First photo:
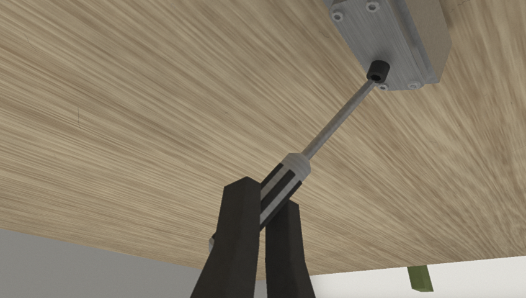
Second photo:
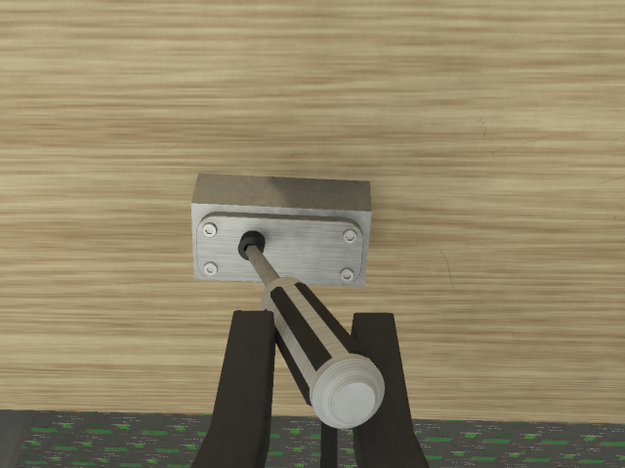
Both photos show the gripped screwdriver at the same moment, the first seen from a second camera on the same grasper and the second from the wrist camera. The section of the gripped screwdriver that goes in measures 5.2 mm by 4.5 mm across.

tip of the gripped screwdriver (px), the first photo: (371,82)
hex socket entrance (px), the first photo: (375,77)
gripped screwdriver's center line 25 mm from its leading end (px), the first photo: (341,115)
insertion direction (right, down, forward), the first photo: [0.41, -0.89, 0.20]
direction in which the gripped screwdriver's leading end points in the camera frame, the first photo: [0.67, -0.70, 0.23]
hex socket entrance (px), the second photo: (250,249)
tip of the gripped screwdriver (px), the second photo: (252,251)
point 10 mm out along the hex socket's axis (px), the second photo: (247,260)
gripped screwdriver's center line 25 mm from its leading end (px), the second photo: (264,269)
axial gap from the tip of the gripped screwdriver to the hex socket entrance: 4 mm
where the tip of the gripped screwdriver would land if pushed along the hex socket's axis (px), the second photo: (253,247)
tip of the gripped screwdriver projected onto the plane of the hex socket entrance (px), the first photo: (373,76)

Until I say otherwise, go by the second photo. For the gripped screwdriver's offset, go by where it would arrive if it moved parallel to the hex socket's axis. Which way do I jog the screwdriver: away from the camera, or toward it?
away

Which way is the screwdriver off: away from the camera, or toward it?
toward

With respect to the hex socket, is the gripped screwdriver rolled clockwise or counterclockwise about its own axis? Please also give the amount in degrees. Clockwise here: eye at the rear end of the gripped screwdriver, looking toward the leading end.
2° counterclockwise

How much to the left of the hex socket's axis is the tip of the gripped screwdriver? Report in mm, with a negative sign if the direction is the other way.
-1

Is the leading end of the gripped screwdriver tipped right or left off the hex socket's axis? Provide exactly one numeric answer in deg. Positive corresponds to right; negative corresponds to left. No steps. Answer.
-12

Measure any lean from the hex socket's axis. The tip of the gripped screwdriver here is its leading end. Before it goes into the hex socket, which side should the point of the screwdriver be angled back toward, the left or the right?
It should be angled back toward the right.

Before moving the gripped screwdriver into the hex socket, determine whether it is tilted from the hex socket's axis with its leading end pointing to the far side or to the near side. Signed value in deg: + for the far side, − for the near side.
14

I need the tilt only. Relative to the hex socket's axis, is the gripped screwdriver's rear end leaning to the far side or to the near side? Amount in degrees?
14° to the near side

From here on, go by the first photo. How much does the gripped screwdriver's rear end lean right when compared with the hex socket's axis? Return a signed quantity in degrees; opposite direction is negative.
-17

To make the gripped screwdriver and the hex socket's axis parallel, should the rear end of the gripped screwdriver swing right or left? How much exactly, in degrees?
17° right
